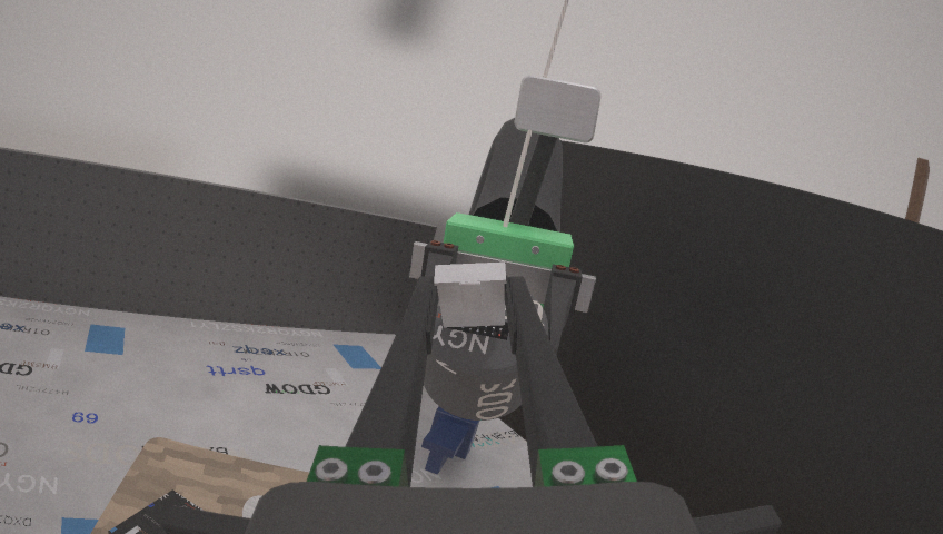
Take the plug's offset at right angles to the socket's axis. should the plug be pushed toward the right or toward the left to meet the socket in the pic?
toward the right
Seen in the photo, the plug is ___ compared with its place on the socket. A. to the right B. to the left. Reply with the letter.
B
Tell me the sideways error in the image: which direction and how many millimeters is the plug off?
Left, 2 mm
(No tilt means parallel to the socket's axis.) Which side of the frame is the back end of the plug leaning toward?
Left
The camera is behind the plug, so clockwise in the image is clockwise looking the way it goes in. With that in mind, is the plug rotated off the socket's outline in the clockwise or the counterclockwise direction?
It's rotated off in the counterclockwise direction.
